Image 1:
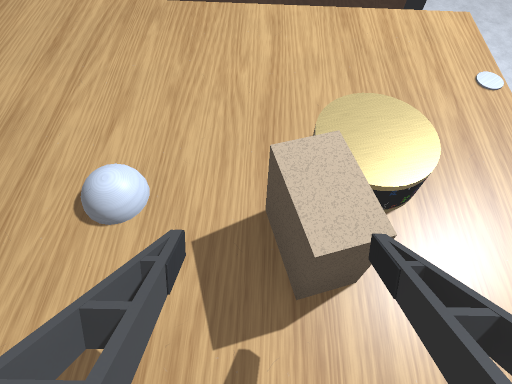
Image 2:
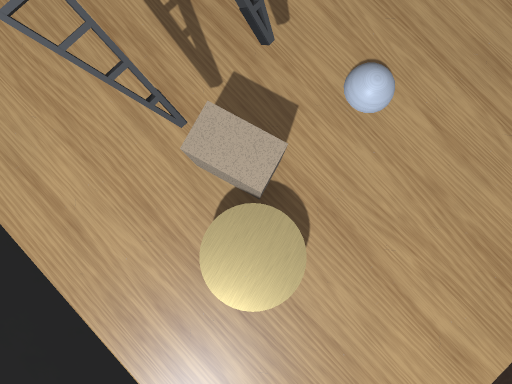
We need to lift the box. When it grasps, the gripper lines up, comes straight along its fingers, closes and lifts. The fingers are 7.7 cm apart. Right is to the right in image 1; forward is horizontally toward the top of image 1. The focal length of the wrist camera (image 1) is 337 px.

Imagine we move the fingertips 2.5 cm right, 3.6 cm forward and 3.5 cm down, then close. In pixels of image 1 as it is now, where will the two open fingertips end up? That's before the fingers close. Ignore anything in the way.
(246, 208) and (383, 211)

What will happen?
It's held firmly, and lifts cleanly.

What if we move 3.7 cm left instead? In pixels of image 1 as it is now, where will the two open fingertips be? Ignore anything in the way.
(95, 242) and (280, 245)

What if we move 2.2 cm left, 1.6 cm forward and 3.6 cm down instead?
(157, 242) and (302, 245)
